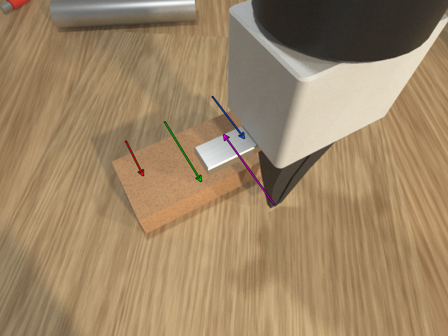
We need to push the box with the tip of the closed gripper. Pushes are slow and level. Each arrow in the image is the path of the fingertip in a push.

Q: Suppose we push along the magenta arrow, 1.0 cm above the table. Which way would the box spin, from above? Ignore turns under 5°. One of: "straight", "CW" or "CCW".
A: CCW
